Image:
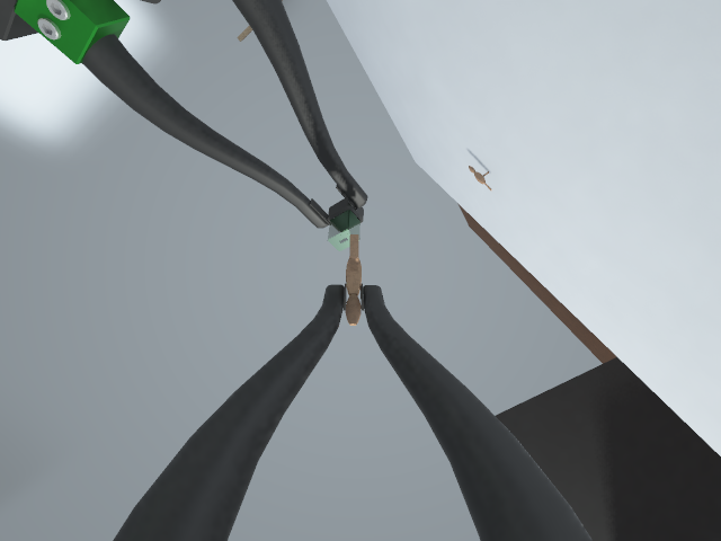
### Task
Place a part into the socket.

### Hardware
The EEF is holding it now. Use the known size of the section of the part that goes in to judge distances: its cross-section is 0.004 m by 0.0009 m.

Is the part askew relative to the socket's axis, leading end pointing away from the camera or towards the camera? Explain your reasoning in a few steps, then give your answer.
If it were straight, the part would be seen about 43° from end-on
It's seen about 49° from end-on
Its rear end leans 49 - 43 = 6° away from the camera, so its leading end points towards the camera
=> Towards

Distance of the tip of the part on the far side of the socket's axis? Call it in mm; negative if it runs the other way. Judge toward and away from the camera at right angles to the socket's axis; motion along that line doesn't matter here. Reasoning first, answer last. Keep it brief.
Leading end at x=354, y=235, socket at x=343, y=240
Gap along the axis ≈ 0.2 mm
Pushed straight in, it lands at x=354, y=234
Its miss has a component of 6.6 px towards the camera
Scale that way ≈ 1.58 px/mm
Offset = 6.6 / 1.58 = 4.2 mm
=> -4.2

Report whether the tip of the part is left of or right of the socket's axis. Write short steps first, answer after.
Leading end at x=354, y=235, socket at x=343, y=240
Gap along the axis ≈ 0.2 mm
Pushed straight in, it lands at x=354, y=234
Its miss has a component of 10.5 px right
Scale that way ≈ 2.17 px/mm
Offset = 10.5 / 2.17 = 4.8 mm
=> Right

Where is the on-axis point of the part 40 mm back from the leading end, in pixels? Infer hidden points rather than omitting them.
x=353, y=315

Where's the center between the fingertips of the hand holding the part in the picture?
x=353, y=288

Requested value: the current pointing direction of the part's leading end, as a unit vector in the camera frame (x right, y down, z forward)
[0.01, -0.82, 0.58]

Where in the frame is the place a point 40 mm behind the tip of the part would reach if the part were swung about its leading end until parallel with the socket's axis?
x=350, y=310
